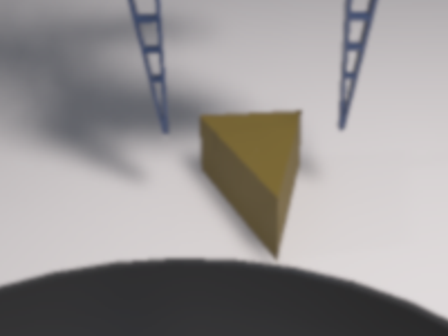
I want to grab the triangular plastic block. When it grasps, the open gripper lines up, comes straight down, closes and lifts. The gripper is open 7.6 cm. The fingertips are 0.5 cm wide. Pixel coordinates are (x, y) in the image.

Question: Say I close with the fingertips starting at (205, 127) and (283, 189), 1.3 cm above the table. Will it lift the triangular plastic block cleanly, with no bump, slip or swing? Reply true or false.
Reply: false
